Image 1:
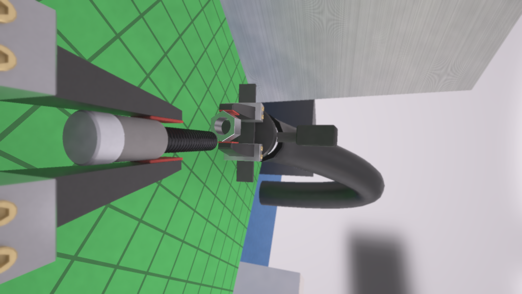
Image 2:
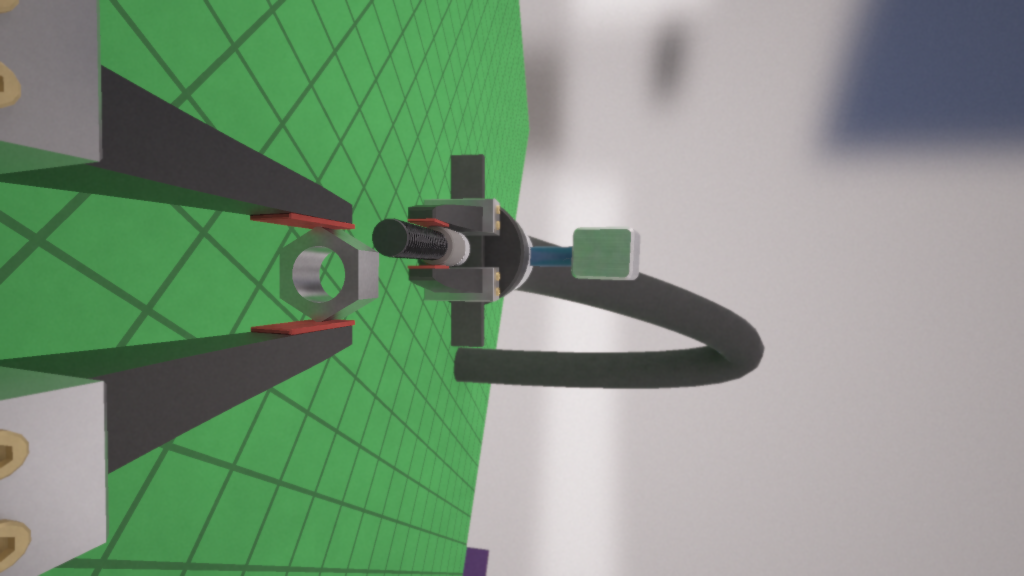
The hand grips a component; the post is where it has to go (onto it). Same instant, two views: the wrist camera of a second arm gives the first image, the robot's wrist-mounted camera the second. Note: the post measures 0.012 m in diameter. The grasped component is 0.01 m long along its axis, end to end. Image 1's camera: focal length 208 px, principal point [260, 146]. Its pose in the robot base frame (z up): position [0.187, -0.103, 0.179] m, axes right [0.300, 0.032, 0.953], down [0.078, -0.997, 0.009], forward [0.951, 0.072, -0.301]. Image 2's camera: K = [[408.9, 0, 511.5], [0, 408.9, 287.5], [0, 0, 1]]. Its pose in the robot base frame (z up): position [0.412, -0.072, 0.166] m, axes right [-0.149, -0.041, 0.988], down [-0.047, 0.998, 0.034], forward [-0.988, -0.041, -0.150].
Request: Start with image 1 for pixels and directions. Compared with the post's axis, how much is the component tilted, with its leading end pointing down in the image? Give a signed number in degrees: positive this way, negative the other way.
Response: -1
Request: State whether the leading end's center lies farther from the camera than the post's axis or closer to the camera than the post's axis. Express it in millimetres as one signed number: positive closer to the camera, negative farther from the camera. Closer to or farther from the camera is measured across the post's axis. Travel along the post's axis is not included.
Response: -4
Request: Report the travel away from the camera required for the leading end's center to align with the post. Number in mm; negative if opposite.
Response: -4
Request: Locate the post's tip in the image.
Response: [209, 140]
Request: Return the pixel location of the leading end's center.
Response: [222, 125]
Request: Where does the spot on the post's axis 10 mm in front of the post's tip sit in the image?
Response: [218, 141]
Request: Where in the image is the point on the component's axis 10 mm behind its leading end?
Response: [228, 127]
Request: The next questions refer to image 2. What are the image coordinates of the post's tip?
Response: [389, 237]
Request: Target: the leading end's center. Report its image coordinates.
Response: [343, 274]
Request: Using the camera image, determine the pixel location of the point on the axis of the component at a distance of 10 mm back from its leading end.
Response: [318, 274]
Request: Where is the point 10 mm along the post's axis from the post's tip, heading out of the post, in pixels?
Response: [374, 234]
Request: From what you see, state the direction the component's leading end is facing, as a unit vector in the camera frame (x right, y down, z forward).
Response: [0.14, -0.03, 0.99]
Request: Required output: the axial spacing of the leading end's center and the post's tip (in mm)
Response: 21
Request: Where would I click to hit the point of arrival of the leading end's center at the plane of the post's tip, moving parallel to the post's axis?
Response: [379, 273]
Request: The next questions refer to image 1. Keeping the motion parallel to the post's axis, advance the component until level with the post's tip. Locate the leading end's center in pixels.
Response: [205, 123]
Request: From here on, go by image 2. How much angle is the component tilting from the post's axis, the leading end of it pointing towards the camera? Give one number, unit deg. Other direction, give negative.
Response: +1
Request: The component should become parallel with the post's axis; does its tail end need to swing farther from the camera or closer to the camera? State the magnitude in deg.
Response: 1 degree closer
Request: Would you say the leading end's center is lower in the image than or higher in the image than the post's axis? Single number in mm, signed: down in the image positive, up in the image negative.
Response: +11
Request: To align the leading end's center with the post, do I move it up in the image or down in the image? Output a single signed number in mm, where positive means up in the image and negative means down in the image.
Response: +11
